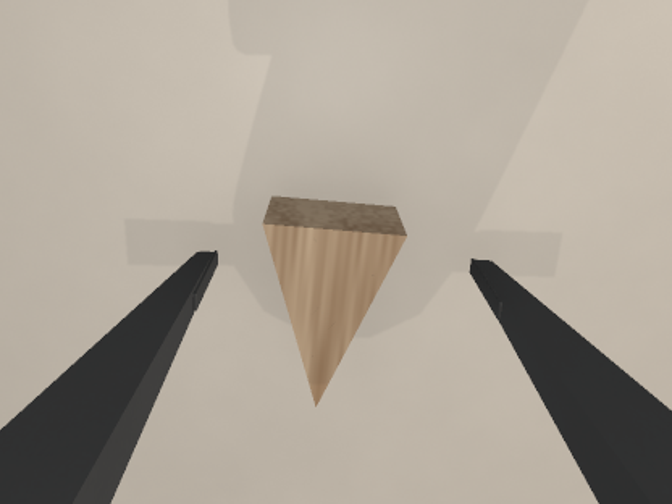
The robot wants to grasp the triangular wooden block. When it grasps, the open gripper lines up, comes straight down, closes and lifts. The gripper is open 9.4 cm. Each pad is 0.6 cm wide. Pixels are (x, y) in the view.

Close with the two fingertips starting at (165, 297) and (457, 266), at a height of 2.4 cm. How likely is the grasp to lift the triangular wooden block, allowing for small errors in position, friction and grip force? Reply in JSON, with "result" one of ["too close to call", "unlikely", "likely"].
{"result": "unlikely"}
